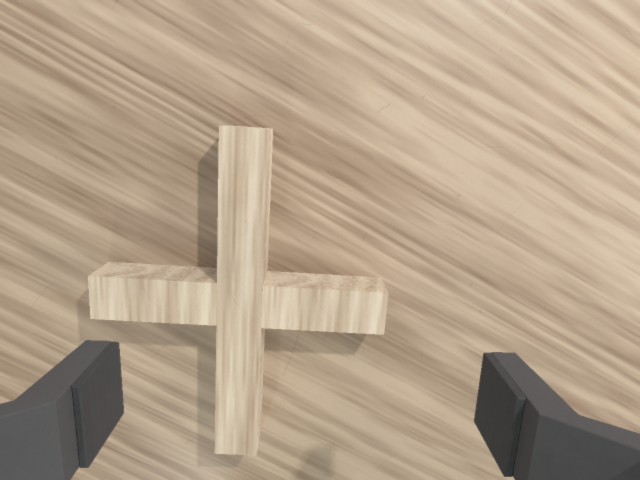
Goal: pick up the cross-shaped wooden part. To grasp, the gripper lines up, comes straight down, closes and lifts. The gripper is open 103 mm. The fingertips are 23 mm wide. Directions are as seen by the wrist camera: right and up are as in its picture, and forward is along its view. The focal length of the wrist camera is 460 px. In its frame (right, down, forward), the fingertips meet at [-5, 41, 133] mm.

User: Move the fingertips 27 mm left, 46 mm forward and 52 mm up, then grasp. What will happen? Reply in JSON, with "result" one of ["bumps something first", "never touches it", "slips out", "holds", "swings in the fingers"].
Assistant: {"result": "never touches it"}

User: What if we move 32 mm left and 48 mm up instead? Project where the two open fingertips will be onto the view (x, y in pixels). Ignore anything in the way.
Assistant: [12, 209] and [370, 222]

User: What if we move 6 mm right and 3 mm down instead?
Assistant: [142, 387] and [497, 397]

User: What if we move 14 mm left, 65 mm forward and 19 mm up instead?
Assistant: [154, 288] and [394, 296]

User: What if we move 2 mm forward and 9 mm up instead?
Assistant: [126, 342] and [475, 352]
